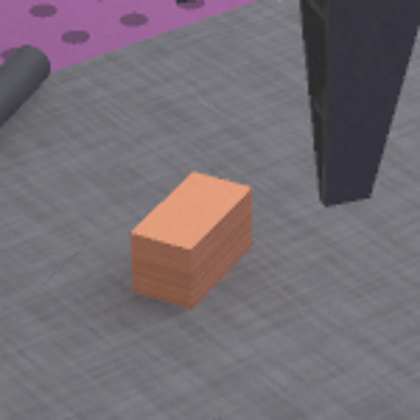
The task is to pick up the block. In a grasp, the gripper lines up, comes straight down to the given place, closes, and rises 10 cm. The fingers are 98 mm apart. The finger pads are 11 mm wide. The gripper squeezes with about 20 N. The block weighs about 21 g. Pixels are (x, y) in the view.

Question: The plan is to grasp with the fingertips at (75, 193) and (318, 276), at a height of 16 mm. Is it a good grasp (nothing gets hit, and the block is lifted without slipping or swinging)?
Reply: Yes
